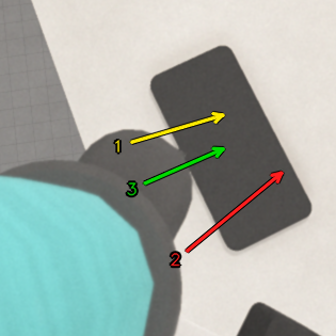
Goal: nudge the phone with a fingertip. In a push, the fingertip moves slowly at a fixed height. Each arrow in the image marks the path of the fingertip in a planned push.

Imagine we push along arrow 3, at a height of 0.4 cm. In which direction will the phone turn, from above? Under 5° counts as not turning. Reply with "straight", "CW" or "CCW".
straight
